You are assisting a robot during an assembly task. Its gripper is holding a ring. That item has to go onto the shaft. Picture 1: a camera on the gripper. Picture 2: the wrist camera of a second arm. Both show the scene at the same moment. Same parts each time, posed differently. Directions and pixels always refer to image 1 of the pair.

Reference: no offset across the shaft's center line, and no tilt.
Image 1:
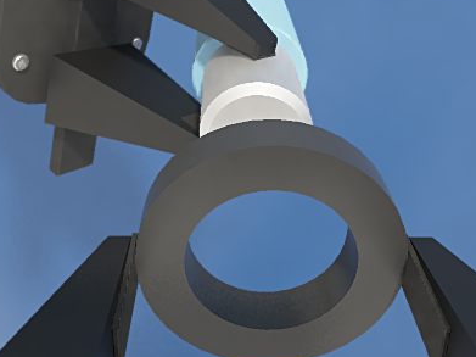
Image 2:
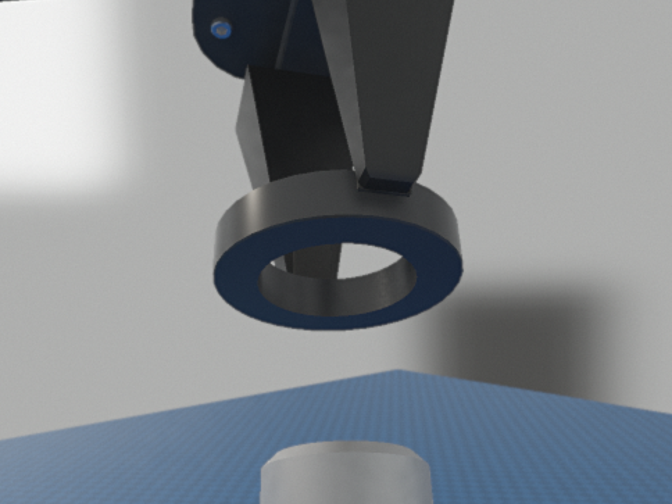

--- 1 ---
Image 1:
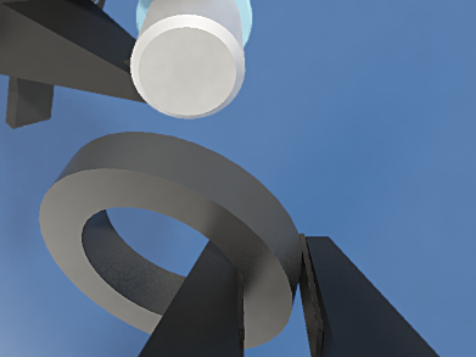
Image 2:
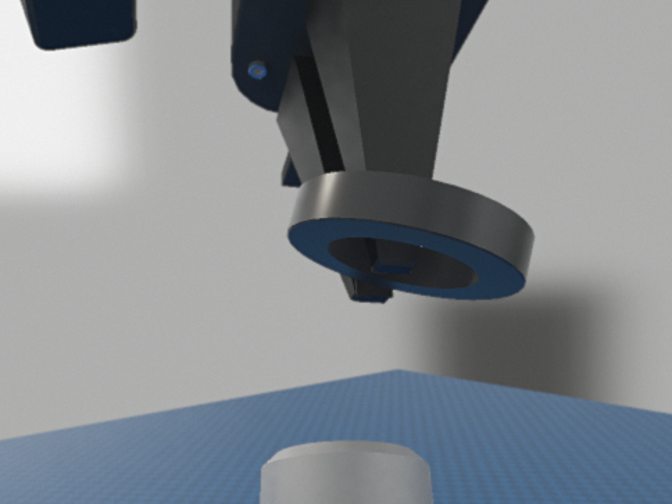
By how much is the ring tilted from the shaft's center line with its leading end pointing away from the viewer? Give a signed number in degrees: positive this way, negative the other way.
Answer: -14
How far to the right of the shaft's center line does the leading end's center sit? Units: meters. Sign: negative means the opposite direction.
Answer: +0.0016
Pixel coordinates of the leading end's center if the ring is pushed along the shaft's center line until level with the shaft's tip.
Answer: (188, 121)
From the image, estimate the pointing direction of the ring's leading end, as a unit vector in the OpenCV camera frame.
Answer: [0.31, -0.53, 0.79]

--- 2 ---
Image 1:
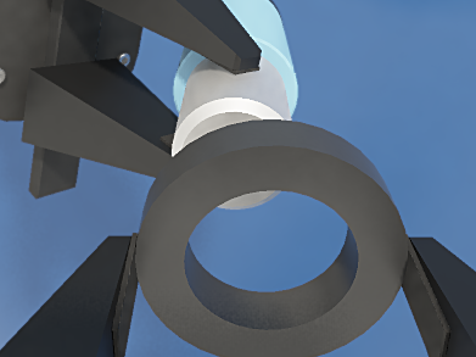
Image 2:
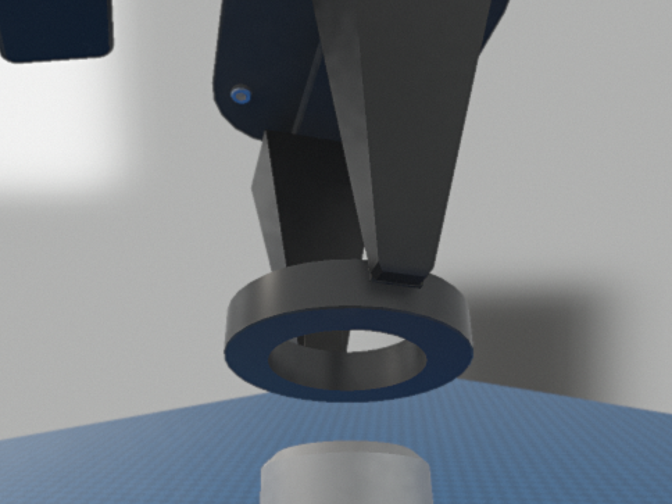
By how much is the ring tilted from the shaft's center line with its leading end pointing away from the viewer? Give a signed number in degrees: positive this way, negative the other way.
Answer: -3
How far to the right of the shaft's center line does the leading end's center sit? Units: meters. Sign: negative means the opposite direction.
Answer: +0.0055
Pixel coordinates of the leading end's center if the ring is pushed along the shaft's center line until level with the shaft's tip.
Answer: (263, 174)
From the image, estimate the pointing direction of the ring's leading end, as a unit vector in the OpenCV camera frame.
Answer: [0.01, -0.35, 0.94]
